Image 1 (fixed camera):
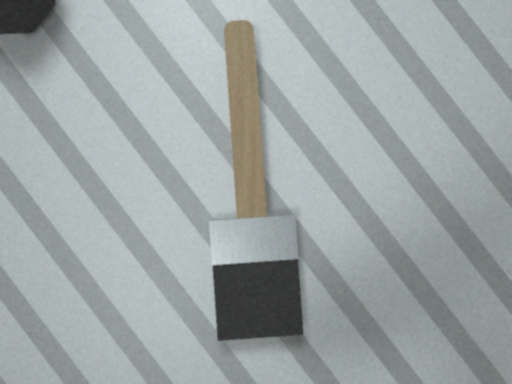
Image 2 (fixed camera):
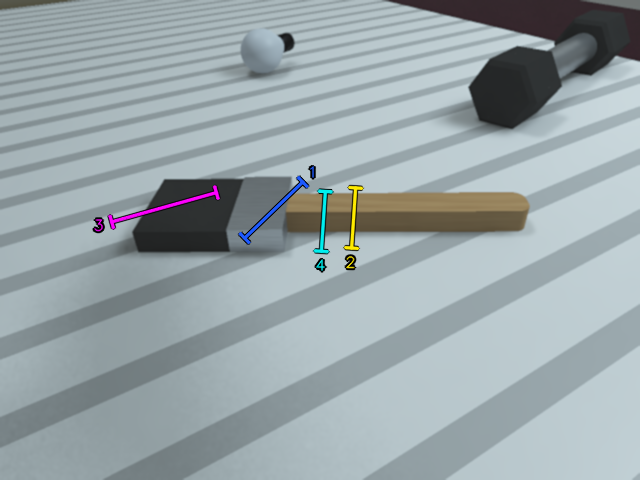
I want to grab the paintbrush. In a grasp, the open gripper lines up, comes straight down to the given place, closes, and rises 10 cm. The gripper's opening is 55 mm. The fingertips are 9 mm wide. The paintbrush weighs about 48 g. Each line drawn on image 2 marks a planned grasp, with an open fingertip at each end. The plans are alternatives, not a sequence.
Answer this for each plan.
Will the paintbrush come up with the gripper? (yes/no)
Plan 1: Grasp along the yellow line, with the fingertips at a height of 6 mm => yes
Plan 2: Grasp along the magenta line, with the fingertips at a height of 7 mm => no
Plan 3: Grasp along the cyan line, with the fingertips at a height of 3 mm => yes
